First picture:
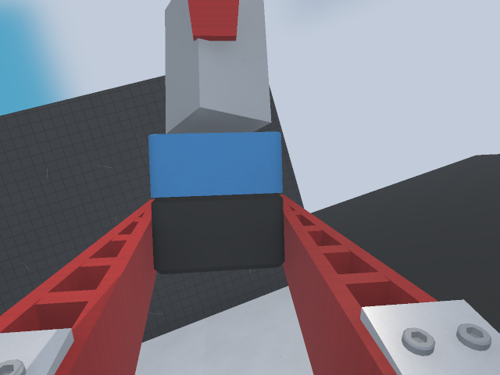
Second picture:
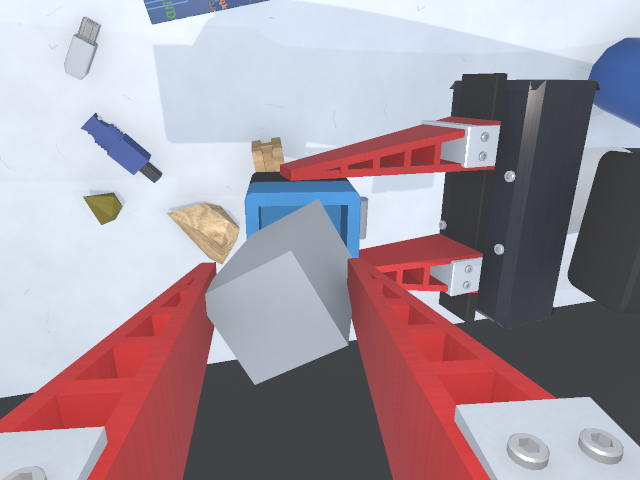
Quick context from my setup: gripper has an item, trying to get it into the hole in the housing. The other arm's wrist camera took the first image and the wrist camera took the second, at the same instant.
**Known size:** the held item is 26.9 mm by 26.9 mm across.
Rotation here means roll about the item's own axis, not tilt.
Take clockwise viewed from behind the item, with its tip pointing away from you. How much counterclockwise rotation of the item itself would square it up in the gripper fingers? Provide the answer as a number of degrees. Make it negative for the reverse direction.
-29.9

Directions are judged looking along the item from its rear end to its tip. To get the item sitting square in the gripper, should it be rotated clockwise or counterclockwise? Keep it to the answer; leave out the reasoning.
clockwise

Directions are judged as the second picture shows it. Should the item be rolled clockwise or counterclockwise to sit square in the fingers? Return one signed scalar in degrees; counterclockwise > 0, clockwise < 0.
-29.9

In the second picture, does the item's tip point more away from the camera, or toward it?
away

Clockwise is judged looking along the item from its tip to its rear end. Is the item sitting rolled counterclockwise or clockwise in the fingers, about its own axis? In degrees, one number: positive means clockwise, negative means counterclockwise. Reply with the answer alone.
29.9
